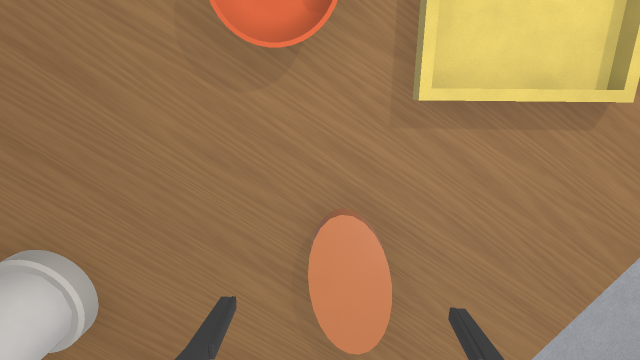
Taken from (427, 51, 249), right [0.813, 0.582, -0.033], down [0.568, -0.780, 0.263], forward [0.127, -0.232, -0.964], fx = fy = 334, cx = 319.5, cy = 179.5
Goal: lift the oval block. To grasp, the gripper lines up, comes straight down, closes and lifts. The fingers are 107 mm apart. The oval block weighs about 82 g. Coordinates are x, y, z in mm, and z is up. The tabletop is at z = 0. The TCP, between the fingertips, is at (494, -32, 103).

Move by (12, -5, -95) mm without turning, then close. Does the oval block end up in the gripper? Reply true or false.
true

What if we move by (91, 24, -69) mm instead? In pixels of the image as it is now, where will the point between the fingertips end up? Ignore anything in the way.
(460, 289)

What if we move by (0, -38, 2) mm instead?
(298, 359)

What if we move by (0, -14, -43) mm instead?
(326, 280)

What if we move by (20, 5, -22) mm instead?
(373, 294)

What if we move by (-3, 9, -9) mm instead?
(347, 281)

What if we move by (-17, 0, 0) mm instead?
(314, 289)

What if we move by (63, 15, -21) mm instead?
(443, 324)
